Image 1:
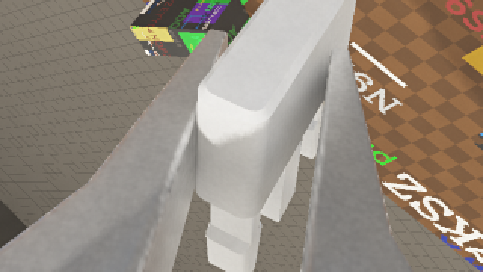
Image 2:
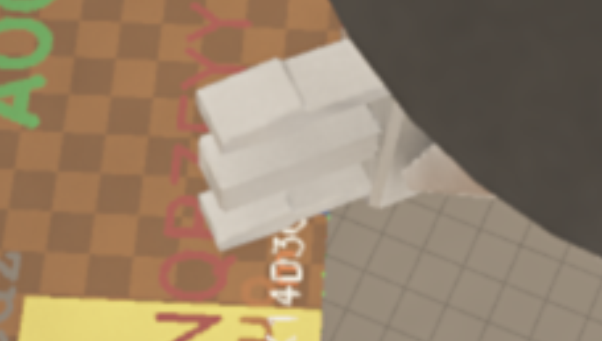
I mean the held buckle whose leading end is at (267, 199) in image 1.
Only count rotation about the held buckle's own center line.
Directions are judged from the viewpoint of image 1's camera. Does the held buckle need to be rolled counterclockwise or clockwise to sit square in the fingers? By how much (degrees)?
17° counterclockwise

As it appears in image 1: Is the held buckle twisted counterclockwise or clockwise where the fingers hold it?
clockwise

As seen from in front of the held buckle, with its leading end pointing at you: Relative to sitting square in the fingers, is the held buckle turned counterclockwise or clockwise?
counterclockwise

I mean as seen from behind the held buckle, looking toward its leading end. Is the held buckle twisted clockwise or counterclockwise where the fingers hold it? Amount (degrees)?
17° clockwise
